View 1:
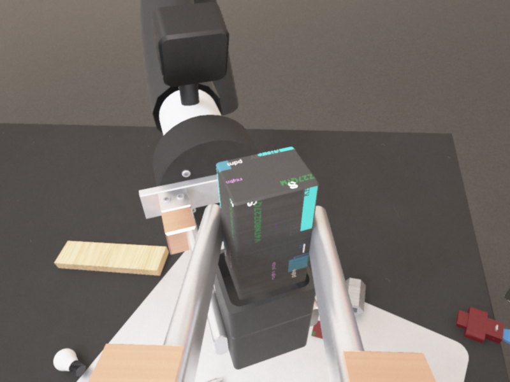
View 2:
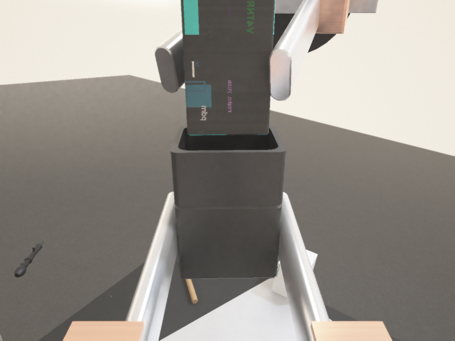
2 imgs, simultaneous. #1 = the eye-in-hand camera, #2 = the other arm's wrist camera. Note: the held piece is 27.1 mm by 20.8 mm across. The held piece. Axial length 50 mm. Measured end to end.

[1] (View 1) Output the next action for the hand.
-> Move the held piece 2 mm further from the camera. Then guide it straight in.
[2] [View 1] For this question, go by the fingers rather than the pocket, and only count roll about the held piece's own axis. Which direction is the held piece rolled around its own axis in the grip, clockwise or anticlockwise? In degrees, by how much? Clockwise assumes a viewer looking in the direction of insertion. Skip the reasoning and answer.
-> 20.9° anticlockwise
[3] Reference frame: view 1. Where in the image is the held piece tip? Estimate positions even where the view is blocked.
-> [264, 269]
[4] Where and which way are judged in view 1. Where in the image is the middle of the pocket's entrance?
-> [262, 268]
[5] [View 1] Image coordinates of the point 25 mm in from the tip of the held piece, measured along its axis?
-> [265, 227]
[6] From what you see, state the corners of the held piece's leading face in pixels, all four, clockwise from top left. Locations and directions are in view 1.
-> [226, 259], [284, 243], [304, 280], [240, 299]
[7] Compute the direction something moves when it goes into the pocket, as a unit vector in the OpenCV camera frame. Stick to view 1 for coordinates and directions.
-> [0.01, 0.74, 0.68]
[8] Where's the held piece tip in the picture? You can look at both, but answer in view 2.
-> [227, 126]
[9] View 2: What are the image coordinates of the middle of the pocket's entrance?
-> [227, 136]
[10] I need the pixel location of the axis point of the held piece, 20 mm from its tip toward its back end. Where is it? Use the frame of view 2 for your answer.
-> [227, 68]
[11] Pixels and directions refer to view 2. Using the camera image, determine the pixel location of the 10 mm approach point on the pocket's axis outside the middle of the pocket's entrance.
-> [227, 109]
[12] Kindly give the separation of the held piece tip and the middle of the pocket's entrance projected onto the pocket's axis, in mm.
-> 3
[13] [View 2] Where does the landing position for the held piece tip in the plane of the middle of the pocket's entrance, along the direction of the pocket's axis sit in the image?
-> [227, 134]
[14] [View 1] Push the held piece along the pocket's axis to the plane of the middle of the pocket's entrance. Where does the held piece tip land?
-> [264, 274]
